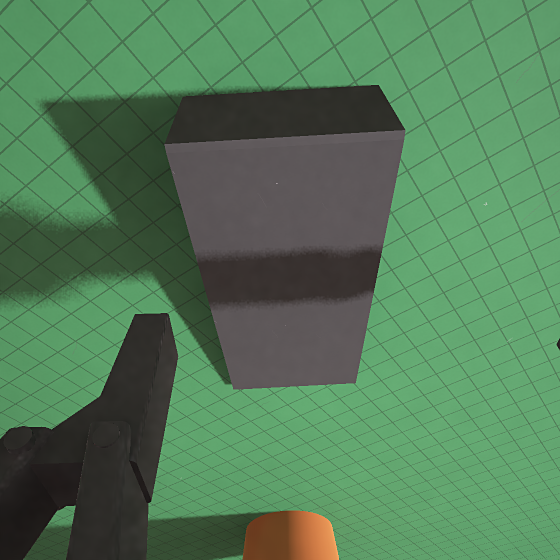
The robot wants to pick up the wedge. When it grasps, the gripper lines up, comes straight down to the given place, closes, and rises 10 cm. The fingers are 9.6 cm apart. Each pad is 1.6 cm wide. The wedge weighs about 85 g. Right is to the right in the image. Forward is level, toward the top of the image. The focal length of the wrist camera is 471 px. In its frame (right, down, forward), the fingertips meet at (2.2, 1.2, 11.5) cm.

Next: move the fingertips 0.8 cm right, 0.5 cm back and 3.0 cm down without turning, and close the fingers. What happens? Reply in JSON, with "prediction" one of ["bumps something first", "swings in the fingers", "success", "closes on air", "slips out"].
{"prediction": "bumps something first"}

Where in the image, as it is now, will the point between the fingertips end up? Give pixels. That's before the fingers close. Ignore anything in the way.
(379, 270)

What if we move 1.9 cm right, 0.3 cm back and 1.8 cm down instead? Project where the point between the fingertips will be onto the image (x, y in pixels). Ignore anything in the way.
(425, 287)
